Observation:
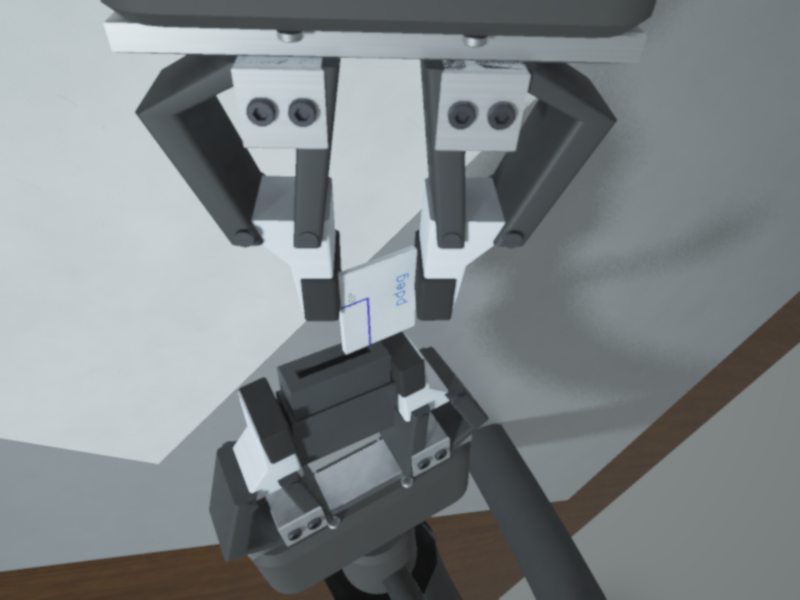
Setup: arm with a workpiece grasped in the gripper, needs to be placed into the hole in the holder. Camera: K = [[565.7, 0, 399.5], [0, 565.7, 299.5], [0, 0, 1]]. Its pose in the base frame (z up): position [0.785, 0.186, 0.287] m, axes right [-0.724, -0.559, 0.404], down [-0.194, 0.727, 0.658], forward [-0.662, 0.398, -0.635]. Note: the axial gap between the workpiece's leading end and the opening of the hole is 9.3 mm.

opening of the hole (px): [334, 360]
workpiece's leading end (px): [379, 337]
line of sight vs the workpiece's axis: 40.8 degrees
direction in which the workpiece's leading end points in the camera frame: [-0.01, 0.70, 0.71]
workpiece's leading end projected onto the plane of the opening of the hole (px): [379, 356]
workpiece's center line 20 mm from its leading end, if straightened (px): [380, 291]

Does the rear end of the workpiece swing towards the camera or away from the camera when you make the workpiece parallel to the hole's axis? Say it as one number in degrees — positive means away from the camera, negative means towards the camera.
1.2

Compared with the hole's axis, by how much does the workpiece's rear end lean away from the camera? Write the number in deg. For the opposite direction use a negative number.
-1.2

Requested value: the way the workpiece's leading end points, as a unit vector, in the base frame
[-0.60, 0.80, 0.01]

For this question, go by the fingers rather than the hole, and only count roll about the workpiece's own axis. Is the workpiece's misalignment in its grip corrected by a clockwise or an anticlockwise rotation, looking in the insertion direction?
Clockwise

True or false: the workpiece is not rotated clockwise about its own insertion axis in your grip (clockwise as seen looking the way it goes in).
True

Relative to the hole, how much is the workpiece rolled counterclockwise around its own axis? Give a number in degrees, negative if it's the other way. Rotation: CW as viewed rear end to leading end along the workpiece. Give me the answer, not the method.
0.8

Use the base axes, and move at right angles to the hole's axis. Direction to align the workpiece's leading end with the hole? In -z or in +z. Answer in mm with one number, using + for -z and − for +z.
3.9

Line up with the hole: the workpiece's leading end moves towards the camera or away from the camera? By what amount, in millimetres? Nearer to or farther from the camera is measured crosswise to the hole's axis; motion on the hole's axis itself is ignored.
1.0 mm towards

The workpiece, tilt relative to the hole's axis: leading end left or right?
right

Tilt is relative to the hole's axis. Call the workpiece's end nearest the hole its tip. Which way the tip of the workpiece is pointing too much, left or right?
It points too much to the right.

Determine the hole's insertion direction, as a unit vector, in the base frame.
[-0.57, 0.82, 0.01]

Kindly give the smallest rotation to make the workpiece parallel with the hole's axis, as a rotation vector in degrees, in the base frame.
[0, 0, -2]
